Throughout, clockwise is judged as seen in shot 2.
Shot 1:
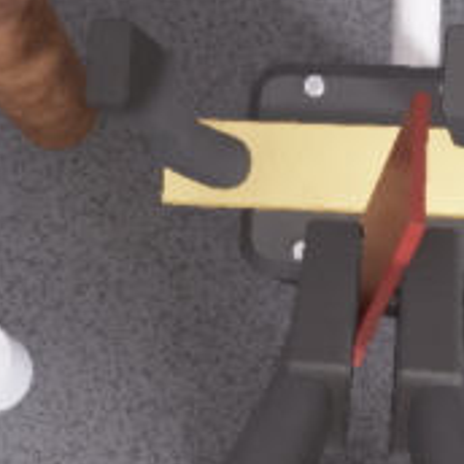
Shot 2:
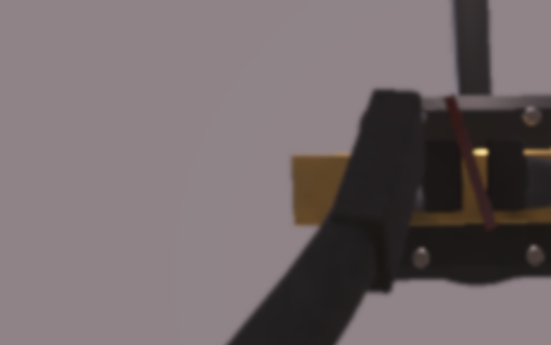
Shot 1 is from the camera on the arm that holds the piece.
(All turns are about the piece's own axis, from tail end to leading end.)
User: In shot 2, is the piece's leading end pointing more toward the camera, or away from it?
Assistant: toward

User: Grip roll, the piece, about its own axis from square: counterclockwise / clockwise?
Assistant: counterclockwise
